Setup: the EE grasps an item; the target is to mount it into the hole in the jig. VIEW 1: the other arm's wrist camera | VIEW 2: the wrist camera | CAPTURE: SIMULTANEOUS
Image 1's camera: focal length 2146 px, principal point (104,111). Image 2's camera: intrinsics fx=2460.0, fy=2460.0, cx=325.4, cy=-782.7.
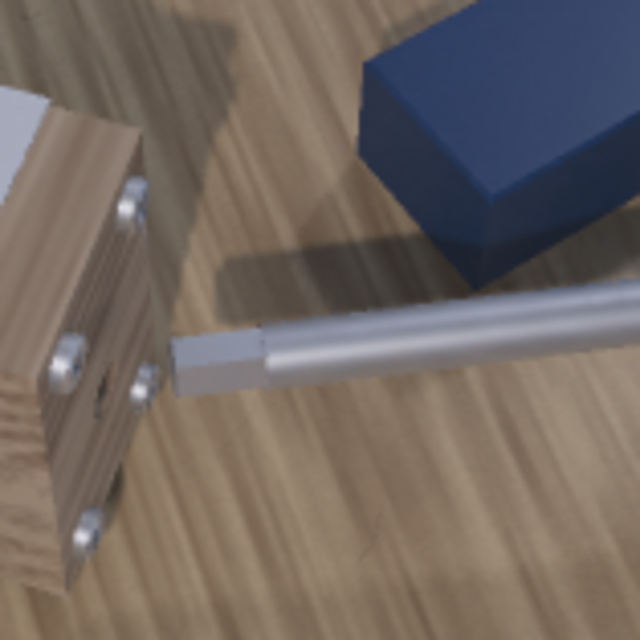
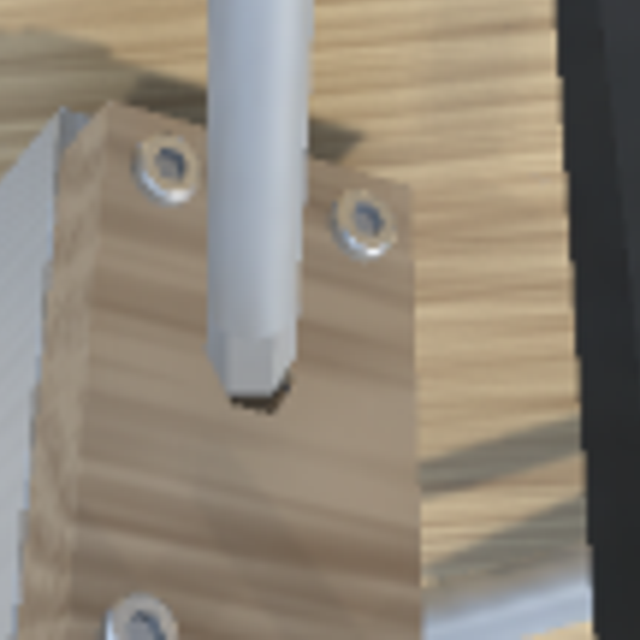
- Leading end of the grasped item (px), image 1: (170,368)
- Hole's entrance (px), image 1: (105,390)
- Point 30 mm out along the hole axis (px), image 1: (377,470)
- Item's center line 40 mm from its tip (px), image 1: (542,323)
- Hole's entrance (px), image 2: (253,369)
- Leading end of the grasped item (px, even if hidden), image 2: (250,357)
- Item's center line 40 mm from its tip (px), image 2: (258,78)
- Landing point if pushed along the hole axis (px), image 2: (215,390)
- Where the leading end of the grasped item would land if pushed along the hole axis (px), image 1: (115,352)

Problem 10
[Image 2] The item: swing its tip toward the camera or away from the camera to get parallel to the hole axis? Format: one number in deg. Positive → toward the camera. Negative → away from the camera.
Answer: +18.2

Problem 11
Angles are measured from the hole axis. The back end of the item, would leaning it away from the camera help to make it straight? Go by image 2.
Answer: Yes

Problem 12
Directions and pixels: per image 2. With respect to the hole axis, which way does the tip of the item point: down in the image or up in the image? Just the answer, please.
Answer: Down

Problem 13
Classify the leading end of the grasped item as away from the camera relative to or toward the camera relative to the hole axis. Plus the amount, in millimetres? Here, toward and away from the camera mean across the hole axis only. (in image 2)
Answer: Toward, 4.1 mm

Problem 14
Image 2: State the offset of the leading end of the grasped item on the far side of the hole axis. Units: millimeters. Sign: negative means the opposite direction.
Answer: -4.1

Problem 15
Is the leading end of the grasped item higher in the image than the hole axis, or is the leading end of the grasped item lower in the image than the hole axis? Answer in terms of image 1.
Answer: Higher

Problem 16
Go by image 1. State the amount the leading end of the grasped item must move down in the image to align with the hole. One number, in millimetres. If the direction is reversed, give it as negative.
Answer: +4.2
